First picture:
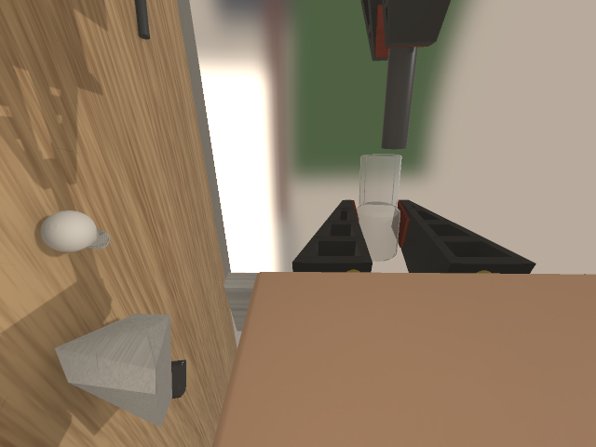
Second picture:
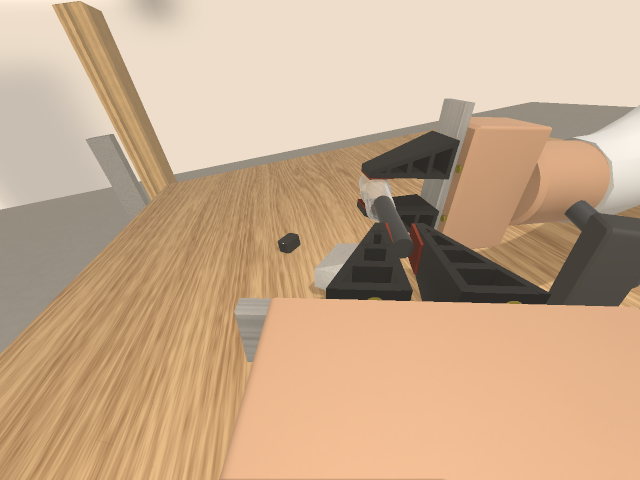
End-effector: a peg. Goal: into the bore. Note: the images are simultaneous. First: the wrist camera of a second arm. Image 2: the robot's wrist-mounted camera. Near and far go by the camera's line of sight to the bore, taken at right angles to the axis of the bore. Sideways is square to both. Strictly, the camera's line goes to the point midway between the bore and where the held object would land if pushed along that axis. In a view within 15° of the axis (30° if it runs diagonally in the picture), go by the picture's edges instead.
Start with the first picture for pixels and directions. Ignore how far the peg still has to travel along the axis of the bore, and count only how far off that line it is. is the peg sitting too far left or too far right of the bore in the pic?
too far right
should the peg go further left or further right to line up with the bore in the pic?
further left
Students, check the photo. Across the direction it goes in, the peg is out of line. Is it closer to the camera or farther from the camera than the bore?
Farther
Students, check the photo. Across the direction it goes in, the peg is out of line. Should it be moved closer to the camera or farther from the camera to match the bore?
Closer
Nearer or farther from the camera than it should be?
farther
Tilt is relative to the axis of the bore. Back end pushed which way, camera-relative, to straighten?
Away from the camera.
